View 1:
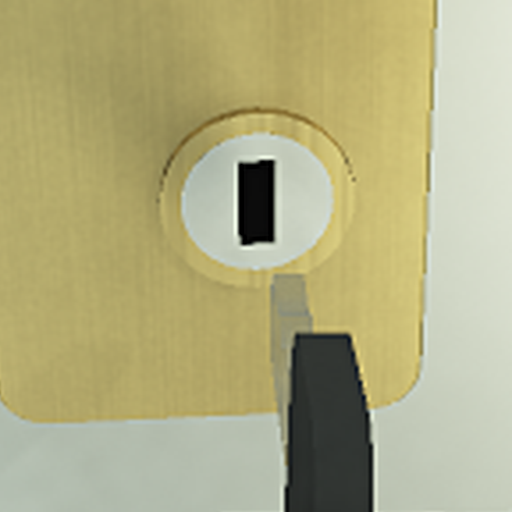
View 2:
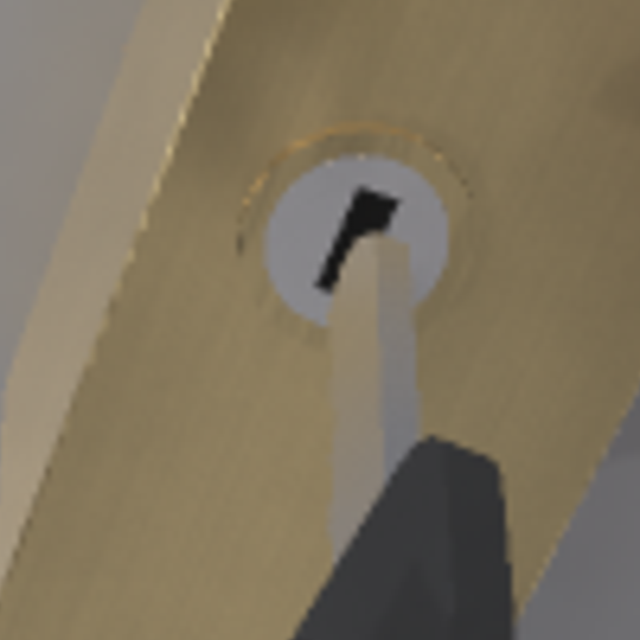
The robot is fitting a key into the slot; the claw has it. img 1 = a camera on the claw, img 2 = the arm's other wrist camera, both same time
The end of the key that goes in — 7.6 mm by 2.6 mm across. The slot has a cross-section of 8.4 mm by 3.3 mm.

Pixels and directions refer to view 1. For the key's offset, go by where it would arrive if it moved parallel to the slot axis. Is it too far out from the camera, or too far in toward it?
Too far out from the camera, 3 mm.
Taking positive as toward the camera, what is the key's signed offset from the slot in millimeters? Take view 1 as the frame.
-3 mm
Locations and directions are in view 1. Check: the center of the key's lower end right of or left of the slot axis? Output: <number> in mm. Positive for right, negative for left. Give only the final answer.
1
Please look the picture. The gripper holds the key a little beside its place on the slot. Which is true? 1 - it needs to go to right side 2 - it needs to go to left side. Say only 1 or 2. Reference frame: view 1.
2
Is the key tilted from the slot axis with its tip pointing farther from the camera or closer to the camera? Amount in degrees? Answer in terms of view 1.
farther, 10.5 degrees
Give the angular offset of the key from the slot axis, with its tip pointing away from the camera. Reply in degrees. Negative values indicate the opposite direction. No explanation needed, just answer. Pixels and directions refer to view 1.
10.5
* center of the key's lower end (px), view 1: (284, 301)
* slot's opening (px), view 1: (257, 202)
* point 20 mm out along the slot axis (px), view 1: (270, 320)
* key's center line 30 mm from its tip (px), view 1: (308, 445)
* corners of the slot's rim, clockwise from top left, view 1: (237, 161), (275, 159), (276, 243), (239, 244)
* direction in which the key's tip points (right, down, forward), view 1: [0.01, -0.46, 0.89]
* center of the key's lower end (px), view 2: (366, 259)
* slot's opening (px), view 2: (356, 244)
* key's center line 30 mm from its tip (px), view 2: (374, 526)
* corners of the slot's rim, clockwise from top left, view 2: (358, 185), (400, 200), (355, 301), (314, 287)
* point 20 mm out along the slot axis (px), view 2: (381, 356)
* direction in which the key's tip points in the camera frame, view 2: [0.08, -0.70, 0.71]
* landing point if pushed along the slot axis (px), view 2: (352, 197)
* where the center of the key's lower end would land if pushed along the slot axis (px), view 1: (276, 233)
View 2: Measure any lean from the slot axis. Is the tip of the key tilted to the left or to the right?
The tip is tilted to the right.
